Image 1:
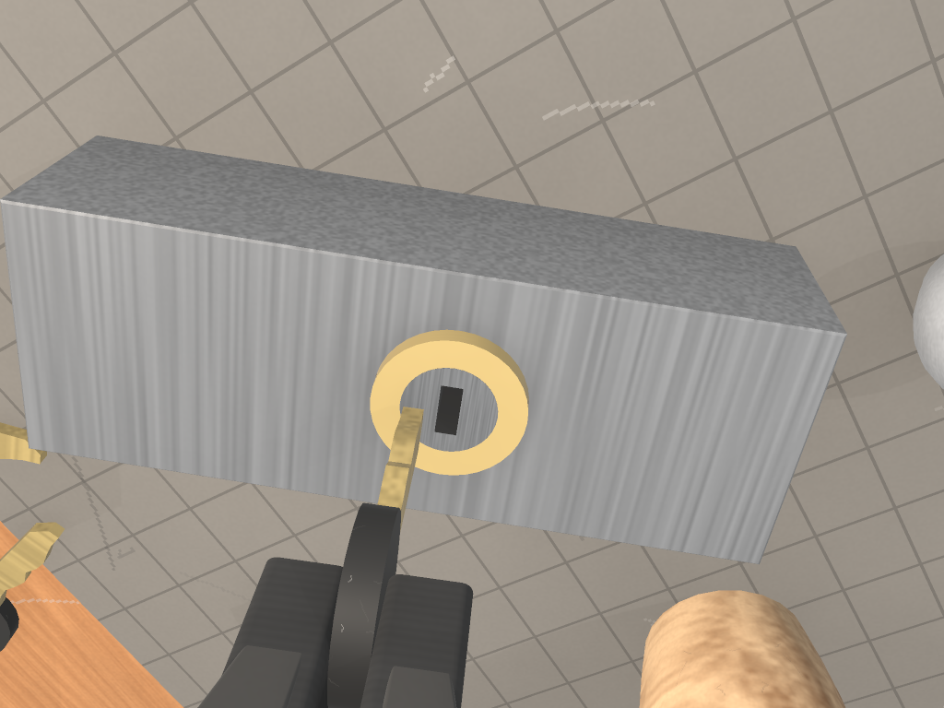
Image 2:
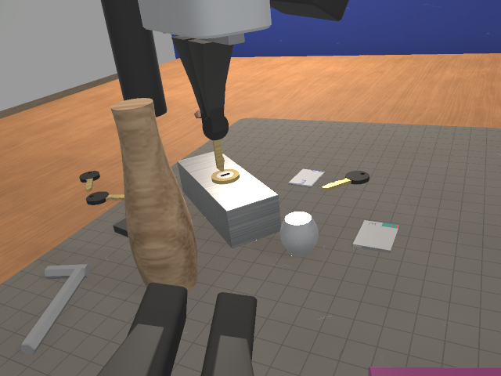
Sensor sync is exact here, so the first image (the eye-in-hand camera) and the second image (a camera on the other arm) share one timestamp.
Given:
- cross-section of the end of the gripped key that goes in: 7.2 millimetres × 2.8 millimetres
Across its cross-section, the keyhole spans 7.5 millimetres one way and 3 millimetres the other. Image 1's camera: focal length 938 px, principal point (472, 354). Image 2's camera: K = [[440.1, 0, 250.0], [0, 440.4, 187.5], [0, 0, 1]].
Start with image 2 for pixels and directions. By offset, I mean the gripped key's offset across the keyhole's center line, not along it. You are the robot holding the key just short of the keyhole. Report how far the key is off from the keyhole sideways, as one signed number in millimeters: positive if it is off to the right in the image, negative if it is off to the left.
-1.9 mm
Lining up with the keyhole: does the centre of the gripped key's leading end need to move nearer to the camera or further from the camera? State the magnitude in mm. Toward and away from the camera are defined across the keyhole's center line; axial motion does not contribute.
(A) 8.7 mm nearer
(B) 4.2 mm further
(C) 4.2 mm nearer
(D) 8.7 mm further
C
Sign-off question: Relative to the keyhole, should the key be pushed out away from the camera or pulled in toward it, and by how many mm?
In toward the camera, 4.2 mm
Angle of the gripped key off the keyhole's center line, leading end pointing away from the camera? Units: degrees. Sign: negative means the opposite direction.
0.0
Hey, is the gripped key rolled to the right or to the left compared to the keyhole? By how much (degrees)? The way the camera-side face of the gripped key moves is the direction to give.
Right, 1.5°
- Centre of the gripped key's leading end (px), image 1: (412, 414)
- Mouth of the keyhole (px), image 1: (448, 410)
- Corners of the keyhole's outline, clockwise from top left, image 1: (441, 385), (463, 388), (456, 435), (434, 431)
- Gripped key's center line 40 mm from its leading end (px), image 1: (357, 641)
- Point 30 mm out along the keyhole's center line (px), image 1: (420, 562)
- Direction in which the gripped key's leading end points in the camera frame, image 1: [0.08, -0.48, 0.87]
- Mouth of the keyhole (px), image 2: (225, 174)
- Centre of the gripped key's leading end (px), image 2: (222, 170)
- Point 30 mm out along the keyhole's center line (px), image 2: (219, 137)
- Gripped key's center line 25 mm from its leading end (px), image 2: (217, 140)
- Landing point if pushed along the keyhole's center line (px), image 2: (222, 172)
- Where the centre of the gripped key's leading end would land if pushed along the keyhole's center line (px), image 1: (414, 407)
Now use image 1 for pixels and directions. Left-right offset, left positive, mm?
4.5 mm
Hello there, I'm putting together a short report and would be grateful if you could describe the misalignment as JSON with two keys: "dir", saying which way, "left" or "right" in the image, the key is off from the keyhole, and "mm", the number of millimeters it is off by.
{"dir": "left", "mm": 4.5}
